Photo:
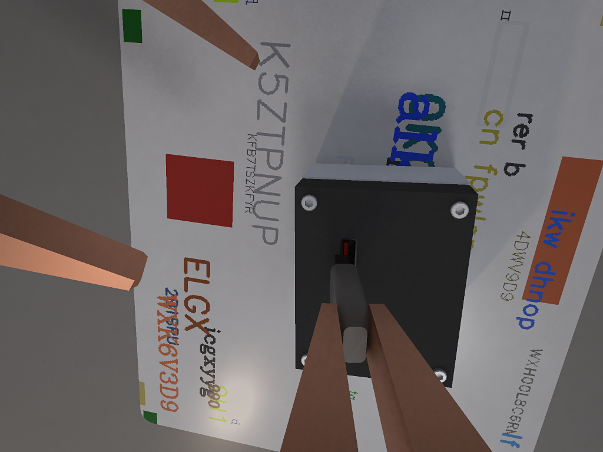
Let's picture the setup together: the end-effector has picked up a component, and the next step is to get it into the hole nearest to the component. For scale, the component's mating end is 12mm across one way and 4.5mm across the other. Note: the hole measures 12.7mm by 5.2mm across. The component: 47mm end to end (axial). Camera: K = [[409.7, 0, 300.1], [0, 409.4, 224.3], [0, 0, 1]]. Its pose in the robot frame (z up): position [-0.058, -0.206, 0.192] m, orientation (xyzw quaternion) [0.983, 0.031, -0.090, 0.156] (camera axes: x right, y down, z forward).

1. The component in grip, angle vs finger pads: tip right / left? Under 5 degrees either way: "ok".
ok
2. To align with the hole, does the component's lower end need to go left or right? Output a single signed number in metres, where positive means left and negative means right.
-0.0016
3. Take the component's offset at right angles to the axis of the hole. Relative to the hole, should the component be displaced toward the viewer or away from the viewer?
Toward the viewer
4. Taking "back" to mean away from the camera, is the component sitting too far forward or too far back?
too far back
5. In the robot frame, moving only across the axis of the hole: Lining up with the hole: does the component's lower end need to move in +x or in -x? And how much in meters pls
0.0023 m +x
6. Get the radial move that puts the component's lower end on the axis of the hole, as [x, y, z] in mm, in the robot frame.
[2.3, 4.8, 0.0]
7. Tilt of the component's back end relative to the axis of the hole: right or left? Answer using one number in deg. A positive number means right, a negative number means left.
9.9
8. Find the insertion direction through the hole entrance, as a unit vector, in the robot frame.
[0.00, 0.00, -1.00]
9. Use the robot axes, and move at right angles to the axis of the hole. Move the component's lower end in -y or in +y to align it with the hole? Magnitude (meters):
0.0048 m +y
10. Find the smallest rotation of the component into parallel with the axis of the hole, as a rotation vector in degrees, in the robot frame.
[0, -10, 0]
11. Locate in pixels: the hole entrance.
(347, 255)
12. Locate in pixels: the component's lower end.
(340, 269)
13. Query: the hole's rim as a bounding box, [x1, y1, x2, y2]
[340, 239, 355, 272]
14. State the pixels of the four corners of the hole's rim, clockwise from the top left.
(341, 239), (355, 240), (354, 272), (340, 271)
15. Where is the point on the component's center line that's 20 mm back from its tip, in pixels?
(345, 295)
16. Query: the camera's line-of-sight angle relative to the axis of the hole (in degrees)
22.3
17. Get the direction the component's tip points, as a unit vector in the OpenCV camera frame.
[0.01, -0.31, 0.95]
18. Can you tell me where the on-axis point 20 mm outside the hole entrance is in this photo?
(343, 278)
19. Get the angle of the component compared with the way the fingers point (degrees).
0.0
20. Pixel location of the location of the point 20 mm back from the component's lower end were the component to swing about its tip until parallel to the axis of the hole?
(334, 294)
